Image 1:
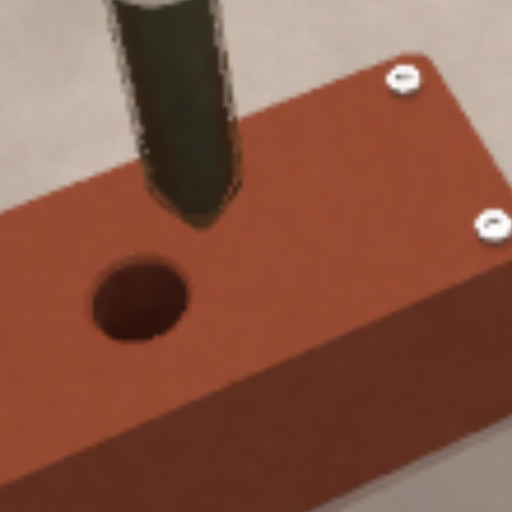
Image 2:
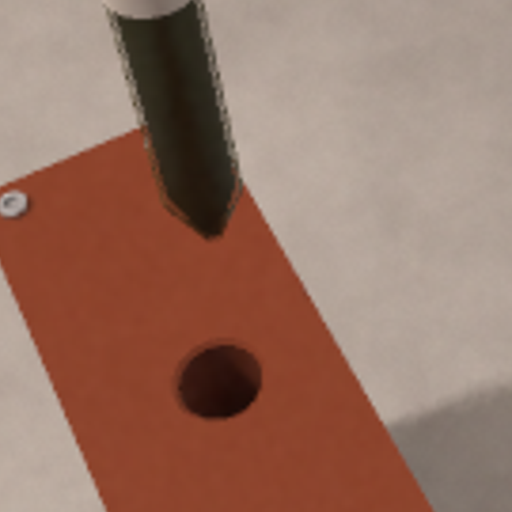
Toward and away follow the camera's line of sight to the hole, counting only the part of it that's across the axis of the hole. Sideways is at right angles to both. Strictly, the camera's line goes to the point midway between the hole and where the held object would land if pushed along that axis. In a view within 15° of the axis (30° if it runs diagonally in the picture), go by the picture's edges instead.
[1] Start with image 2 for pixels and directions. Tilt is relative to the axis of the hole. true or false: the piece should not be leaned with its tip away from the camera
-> false
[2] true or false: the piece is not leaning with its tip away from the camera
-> true
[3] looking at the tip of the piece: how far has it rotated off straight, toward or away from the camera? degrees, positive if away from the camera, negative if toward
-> -4.3°
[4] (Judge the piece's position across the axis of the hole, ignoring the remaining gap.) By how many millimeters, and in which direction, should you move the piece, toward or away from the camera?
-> 11.2 mm toward the camera
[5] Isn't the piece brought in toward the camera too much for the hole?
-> No
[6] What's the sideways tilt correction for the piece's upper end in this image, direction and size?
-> Left, 3.0°
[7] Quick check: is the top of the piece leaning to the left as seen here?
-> No.
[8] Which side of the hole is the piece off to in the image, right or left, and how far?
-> Right, 6.4 mm
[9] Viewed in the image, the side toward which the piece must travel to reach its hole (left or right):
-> Left
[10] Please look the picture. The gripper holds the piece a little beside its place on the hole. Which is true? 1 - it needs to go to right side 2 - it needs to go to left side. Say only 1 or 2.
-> 2
